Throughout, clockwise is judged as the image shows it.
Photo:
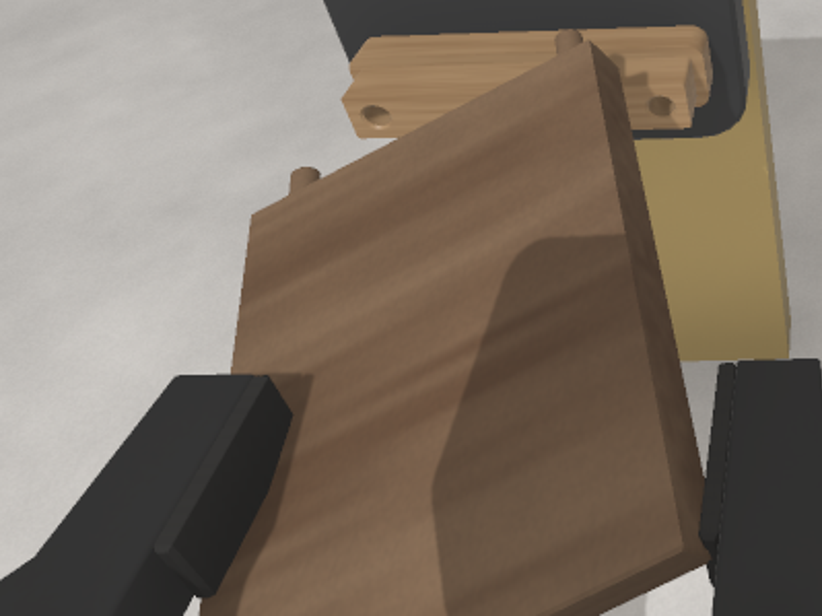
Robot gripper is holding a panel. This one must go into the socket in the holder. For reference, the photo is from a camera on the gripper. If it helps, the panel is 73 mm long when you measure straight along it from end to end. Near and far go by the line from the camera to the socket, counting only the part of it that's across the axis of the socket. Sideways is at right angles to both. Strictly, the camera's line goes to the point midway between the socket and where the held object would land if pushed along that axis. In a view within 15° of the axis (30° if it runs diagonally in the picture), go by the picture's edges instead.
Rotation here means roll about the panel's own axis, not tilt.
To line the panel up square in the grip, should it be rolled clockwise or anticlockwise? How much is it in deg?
clockwise, 18°
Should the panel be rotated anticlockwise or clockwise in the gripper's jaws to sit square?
clockwise
